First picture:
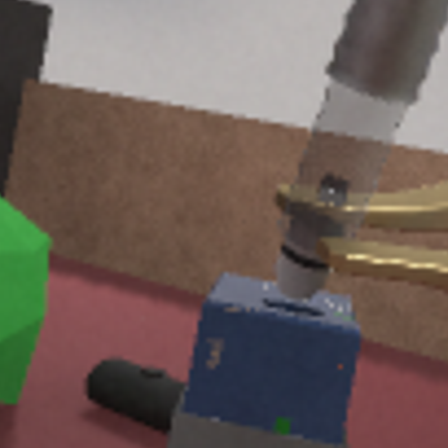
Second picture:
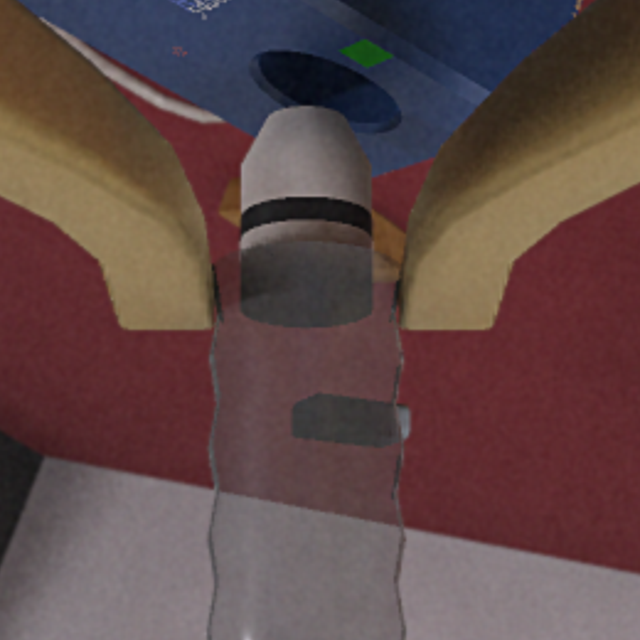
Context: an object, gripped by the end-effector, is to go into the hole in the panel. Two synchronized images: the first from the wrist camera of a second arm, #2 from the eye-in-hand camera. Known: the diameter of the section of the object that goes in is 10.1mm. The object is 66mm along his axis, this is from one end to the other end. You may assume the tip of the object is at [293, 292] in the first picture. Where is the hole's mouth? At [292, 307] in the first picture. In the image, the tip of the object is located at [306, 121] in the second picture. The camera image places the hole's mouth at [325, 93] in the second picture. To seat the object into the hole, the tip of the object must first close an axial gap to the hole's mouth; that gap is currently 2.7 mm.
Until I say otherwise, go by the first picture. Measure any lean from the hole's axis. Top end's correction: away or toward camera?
away
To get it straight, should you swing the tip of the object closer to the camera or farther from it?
closer
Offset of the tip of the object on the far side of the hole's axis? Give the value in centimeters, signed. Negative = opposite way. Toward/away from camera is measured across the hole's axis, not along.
0.0
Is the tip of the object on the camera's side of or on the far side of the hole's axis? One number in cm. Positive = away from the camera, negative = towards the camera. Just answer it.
0.0
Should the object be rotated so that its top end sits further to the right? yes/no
no
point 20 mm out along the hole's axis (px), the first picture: [311, 204]
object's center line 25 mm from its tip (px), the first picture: [337, 176]
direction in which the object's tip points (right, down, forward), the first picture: [-0.28, 0.89, 0.35]
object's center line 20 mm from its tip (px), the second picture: [306, 369]
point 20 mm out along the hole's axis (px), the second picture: [236, 323]
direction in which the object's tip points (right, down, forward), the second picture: [0.00, -0.97, 0.23]
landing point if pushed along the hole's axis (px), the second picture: [318, 90]
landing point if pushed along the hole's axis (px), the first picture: [290, 306]
